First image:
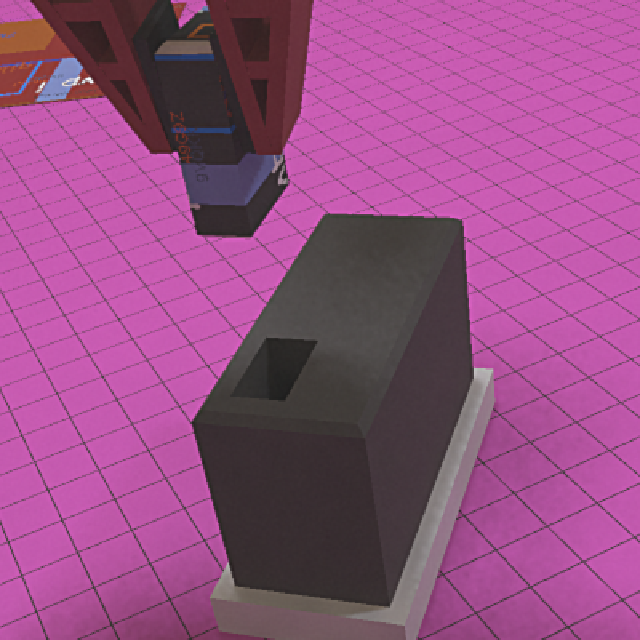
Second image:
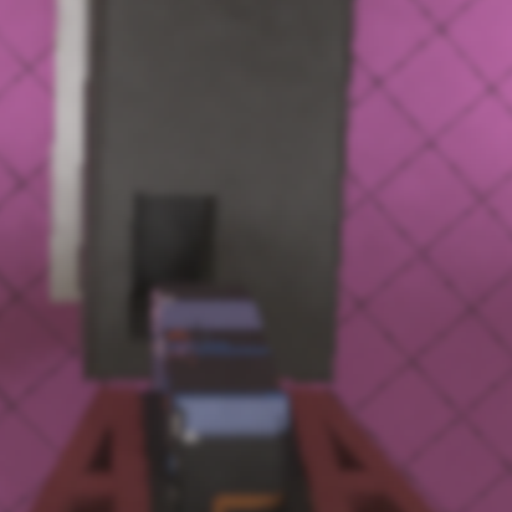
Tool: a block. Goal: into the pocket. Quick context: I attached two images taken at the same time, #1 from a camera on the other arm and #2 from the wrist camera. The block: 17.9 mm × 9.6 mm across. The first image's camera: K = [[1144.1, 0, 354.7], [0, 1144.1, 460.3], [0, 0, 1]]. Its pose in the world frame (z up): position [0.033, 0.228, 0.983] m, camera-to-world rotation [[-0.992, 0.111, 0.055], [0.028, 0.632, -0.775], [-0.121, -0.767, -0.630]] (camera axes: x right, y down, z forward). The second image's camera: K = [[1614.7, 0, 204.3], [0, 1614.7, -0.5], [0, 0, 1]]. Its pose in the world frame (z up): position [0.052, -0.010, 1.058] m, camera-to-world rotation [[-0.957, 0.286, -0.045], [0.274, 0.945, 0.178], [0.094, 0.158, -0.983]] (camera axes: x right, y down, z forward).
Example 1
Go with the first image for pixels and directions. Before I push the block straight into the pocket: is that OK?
Yes. It's lined up and straight, so slide it straight in.
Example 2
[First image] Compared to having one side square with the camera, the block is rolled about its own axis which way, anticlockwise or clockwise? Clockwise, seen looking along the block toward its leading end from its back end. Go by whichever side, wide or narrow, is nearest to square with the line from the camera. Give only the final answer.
Clockwise
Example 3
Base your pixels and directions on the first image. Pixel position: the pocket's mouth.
(275, 367)
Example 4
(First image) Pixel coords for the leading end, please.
(245, 213)
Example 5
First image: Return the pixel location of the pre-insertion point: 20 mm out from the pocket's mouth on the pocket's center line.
(256, 271)
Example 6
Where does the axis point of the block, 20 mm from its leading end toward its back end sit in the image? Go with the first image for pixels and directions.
(221, 96)
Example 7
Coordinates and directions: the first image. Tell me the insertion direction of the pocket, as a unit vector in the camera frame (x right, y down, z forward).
[0.12, 0.77, 0.63]
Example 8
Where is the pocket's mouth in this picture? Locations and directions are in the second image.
(172, 267)
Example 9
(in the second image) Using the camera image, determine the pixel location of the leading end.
(196, 364)
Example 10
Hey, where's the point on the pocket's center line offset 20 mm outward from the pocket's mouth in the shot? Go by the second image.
(185, 325)
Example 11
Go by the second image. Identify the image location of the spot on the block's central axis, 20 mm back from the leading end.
(215, 446)
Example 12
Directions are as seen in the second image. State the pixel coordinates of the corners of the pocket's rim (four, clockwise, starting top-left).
(132, 193), (217, 194), (211, 340), (127, 340)
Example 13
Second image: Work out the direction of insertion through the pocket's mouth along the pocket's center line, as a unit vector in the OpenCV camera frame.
[-0.09, -0.16, 0.98]
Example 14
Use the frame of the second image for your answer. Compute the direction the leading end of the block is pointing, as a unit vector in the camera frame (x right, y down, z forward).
[-0.09, -0.16, 0.98]
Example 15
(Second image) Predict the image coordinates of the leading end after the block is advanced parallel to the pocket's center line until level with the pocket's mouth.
(174, 268)
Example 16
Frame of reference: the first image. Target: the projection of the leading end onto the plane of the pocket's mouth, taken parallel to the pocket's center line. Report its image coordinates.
(276, 368)
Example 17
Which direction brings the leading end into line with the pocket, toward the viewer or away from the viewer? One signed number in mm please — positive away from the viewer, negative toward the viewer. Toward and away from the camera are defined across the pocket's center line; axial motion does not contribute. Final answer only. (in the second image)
-0.2
